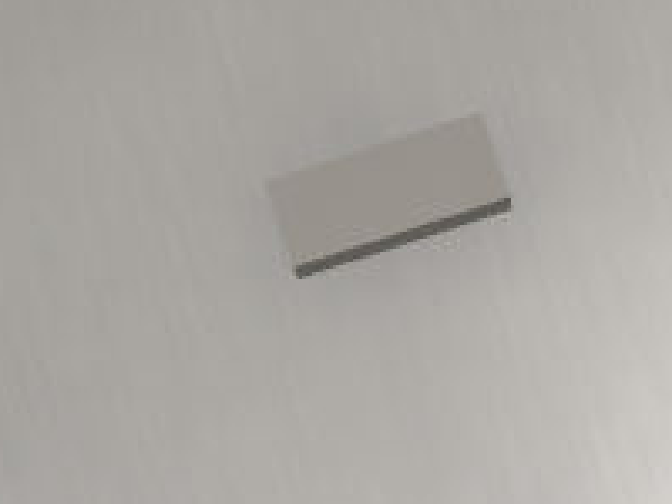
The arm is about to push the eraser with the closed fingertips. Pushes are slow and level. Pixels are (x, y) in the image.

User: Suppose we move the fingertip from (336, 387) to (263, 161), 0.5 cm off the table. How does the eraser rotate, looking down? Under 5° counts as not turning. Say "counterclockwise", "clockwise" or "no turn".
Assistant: clockwise
